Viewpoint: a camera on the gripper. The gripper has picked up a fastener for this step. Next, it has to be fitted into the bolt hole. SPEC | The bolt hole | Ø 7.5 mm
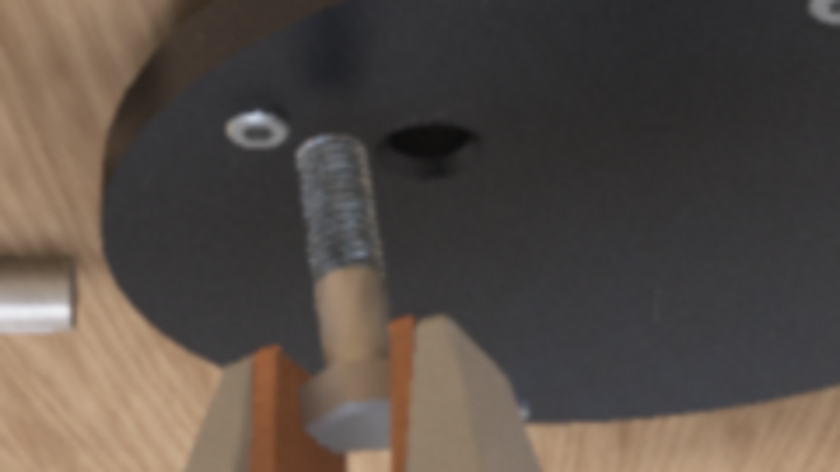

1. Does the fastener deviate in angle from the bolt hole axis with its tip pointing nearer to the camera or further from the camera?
further
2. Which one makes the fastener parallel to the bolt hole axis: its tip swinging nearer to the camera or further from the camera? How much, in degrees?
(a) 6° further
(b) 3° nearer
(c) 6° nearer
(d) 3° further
b
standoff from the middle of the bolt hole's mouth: 4 mm
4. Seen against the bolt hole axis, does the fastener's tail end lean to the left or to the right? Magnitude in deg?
right, 6°
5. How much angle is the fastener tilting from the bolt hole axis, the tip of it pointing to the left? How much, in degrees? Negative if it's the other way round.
+6
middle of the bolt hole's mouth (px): (429, 152)
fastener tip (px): (330, 151)
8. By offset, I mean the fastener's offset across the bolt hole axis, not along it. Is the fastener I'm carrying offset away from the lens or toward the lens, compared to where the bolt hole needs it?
It's offset toward the lens.
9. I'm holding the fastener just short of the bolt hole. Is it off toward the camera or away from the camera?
It's off toward the camera.
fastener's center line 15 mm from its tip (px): (353, 308)
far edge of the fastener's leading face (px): (332, 169)
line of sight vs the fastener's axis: 58°
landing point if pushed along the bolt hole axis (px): (329, 116)
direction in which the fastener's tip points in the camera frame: [-0.13, -0.89, 0.43]
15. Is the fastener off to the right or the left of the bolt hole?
It's off to the left.
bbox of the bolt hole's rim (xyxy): [388, 131, 470, 172]
